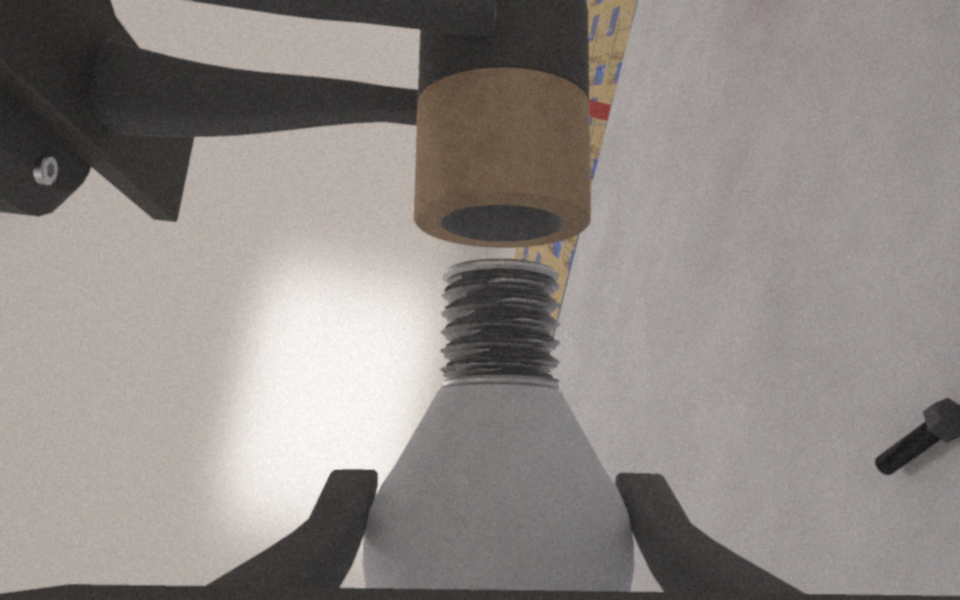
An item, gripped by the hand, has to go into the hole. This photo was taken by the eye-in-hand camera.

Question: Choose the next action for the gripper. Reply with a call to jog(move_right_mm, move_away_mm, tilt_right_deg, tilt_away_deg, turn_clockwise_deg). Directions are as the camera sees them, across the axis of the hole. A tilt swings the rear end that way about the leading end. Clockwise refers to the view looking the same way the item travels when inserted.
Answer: jog(0.1, 0.0, 0, 0, 0)

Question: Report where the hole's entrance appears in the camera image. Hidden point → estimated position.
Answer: (501, 224)

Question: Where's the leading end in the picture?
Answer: (500, 272)

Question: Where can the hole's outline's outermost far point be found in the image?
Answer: (501, 241)

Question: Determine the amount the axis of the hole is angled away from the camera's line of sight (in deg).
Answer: 72.6°

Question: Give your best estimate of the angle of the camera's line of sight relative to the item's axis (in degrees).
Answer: 75.7°

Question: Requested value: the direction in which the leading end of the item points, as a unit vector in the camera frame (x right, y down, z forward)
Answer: [0.01, -0.98, 0.22]

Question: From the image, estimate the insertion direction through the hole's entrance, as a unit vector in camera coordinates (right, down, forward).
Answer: [0.01, -0.98, 0.22]

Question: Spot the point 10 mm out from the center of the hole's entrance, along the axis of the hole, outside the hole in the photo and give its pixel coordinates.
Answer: (501, 292)

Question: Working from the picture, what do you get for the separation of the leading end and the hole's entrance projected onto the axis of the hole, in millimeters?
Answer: 7.2 mm

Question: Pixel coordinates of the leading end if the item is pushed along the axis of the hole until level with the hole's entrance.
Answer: (501, 224)

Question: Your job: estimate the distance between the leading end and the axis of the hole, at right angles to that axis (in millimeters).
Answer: 0.1 mm
